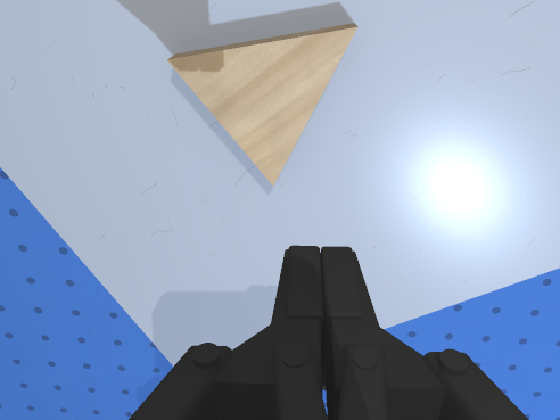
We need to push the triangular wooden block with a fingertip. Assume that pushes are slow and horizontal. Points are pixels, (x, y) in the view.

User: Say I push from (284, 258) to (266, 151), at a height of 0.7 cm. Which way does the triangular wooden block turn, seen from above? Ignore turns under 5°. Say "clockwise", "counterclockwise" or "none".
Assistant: none
